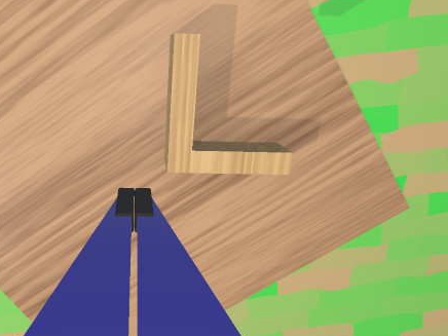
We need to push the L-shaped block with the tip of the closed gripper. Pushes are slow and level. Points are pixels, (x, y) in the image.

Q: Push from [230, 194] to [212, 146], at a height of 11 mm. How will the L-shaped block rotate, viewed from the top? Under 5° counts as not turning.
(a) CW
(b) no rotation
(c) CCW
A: b
